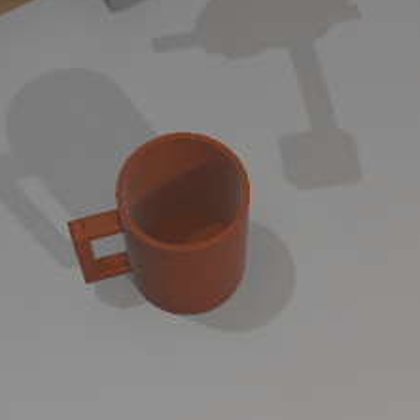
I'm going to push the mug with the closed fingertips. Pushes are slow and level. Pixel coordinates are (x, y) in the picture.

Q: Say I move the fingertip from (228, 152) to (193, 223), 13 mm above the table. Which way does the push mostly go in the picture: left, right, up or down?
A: down

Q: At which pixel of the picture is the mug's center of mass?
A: (175, 235)

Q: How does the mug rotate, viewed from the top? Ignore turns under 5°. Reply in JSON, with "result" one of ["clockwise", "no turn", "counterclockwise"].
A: {"result": "no turn"}
